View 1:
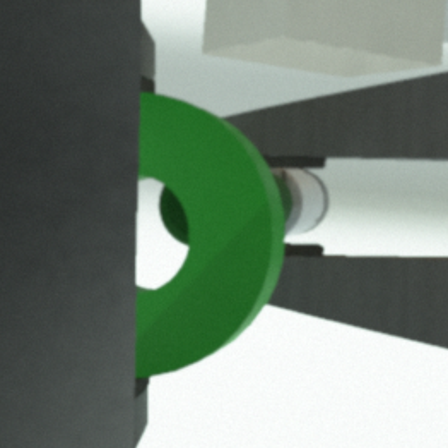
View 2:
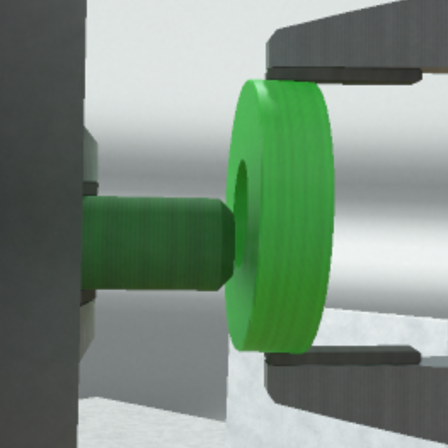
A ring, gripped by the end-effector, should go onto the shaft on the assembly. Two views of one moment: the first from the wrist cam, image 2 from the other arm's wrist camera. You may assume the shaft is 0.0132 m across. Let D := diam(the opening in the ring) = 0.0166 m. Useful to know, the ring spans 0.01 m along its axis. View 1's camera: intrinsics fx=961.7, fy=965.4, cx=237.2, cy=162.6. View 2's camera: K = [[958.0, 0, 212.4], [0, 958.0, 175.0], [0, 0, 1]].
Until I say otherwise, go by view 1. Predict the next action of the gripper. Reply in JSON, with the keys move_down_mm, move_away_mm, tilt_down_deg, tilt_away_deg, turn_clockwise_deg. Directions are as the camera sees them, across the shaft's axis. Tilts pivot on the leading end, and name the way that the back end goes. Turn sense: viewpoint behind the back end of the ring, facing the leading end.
{"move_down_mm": -3.5, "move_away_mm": -6.4, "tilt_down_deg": 2, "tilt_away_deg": -2, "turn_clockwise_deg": 0}
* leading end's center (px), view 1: (154, 233)
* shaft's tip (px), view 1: (196, 206)
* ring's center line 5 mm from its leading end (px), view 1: (144, 233)
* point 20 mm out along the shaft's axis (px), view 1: (159, 207)
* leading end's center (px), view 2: (240, 214)
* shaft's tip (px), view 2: (232, 244)
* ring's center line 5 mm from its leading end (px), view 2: (273, 215)
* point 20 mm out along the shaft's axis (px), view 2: (369, 246)
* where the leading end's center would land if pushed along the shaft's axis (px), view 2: (229, 213)
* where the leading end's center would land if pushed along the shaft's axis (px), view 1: (158, 232)
